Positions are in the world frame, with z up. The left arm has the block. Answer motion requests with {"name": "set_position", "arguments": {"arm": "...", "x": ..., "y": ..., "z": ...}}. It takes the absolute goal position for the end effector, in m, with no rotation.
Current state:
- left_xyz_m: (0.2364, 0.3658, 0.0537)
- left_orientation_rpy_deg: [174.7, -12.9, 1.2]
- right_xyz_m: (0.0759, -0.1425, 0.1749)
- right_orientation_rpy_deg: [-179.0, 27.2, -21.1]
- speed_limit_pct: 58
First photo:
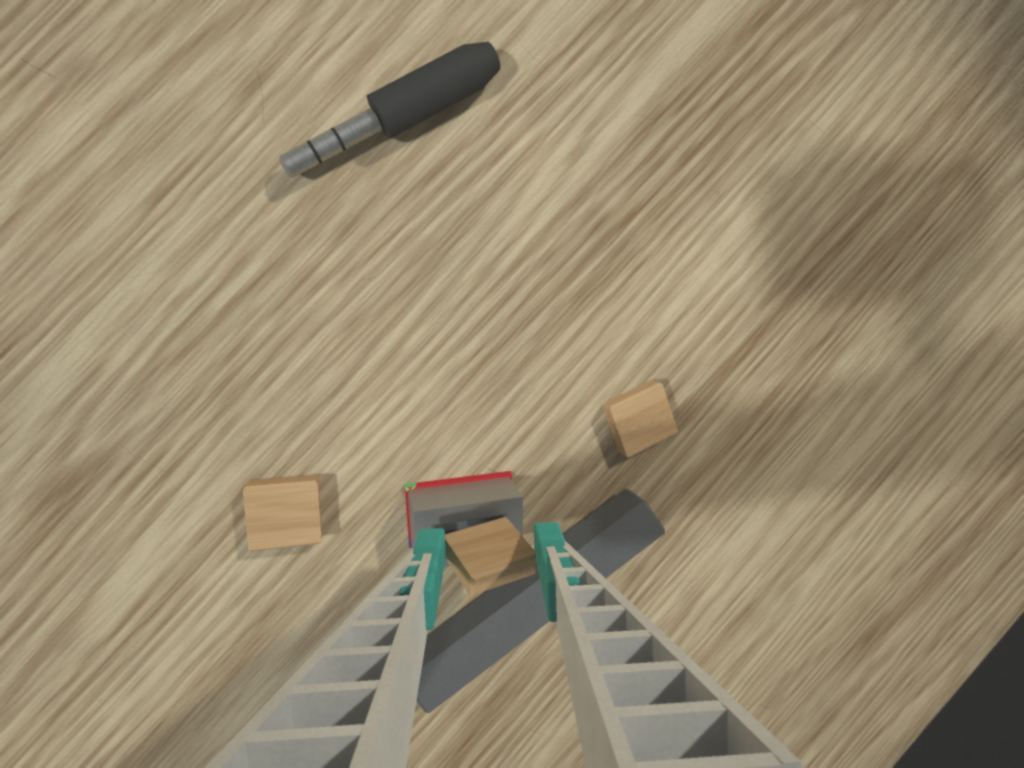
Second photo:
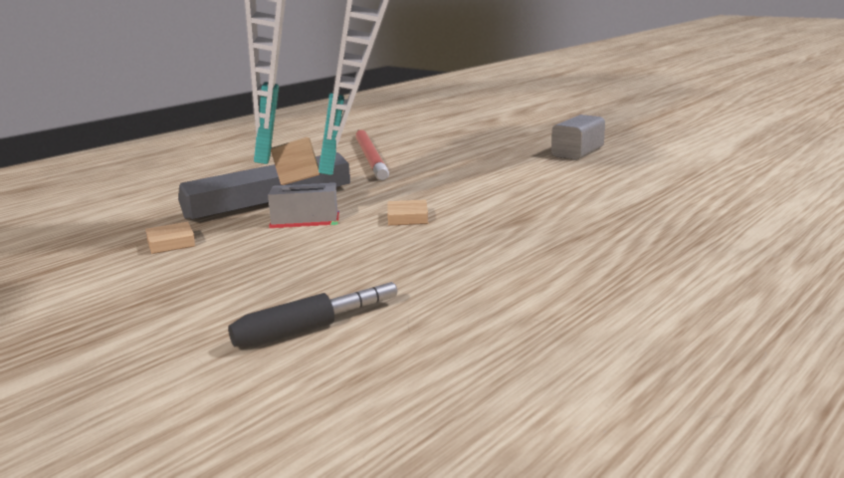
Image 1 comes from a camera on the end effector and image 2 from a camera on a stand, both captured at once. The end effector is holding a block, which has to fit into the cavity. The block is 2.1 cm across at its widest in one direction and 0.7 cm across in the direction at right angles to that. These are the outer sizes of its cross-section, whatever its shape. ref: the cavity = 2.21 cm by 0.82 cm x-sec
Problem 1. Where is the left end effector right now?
(0.2364, 0.3658, 0.0537)

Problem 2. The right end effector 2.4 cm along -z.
{"name": "set_position", "arguments": {"arm": "right", "x": 0.0759, "y": -0.1425, "z": 0.1509}}
